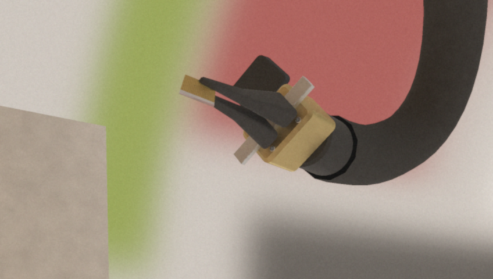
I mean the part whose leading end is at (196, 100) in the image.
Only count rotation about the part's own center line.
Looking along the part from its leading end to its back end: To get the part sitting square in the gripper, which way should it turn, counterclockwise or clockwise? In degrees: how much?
Clockwise, 18 deg

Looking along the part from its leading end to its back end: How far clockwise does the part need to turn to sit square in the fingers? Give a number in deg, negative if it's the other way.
18
